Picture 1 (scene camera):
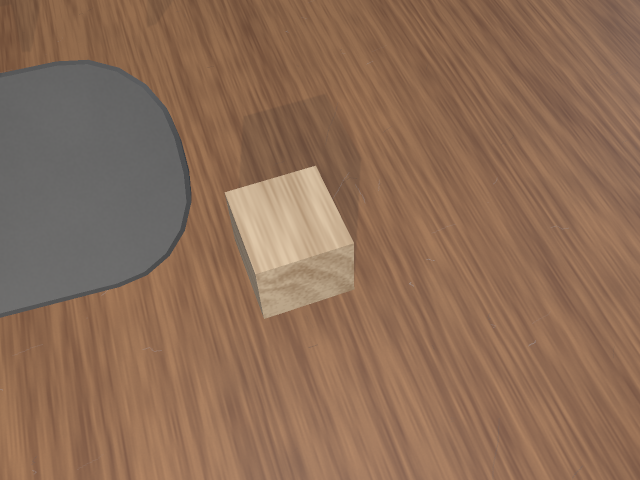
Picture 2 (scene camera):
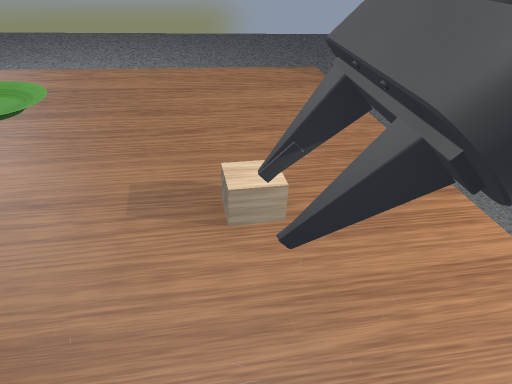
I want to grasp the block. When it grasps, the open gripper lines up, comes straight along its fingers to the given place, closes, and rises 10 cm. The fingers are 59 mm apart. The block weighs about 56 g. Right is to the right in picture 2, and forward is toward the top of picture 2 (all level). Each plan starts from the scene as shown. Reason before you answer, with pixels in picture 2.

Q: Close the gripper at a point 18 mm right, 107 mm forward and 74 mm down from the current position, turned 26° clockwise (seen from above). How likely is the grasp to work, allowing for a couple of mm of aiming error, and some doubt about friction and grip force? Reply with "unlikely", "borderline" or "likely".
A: Open fingertips: (274, 224) and (290, 189)
Their height above the table: 11 mm
Way in: clear.
The fingers overlap it by 11 mm from their tips.
They meet a corner or a slope.
That's too steep for friction to hold.
Answer: unlikely

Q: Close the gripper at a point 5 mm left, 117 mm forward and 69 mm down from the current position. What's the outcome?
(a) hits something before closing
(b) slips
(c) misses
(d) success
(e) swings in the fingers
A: Open fingertips: (253, 178) and (262, 213)
Their height above the table: 15 mm
Way in: clear.
The fingers overlap it by 32 mm from their tips.
Width at the pads: 47 mm
Once gripped, the pads press on it head-on.
Weight: about 56 g
Center of mass: (252, 191)
The pads can hold that.
Answer: d

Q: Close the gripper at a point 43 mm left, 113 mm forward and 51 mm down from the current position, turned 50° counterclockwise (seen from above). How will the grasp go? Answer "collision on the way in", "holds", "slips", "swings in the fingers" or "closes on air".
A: Open fingertips: (189, 169) and (243, 188)
Their height above the table: 34 mm
Way in: a finger hits the block at (251, 179).
Answer: collision on the way in
